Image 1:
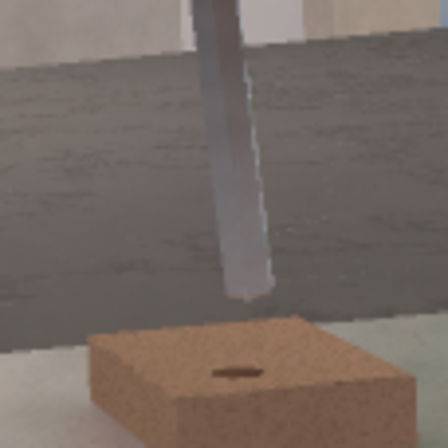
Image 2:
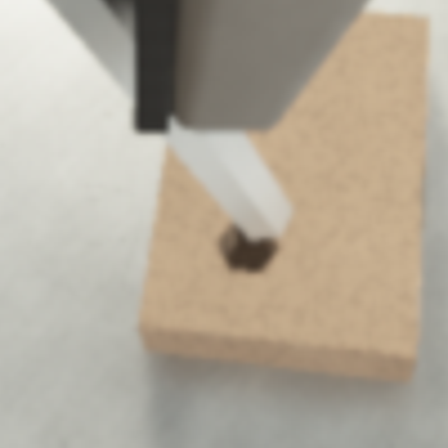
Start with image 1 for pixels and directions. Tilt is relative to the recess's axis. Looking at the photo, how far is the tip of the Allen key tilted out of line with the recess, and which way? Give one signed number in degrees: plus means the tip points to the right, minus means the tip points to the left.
4°
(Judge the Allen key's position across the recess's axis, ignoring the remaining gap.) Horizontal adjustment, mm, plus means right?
-1.9 mm
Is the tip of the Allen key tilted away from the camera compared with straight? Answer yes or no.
yes
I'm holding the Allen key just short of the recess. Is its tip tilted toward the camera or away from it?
Away from the camera.
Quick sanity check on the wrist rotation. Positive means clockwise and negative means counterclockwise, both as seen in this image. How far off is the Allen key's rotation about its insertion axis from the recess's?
-8°
